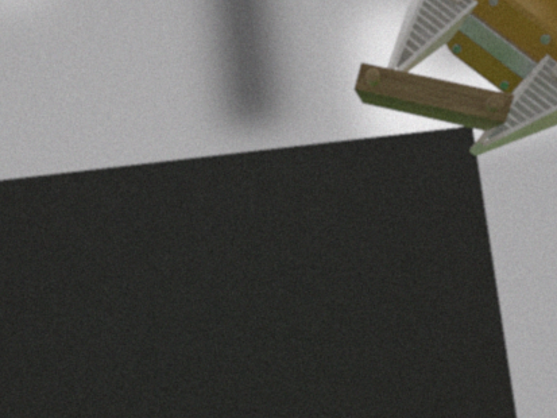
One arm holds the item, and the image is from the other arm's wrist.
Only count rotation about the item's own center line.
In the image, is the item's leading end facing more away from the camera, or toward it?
Toward
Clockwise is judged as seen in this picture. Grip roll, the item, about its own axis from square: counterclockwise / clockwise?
Counterclockwise
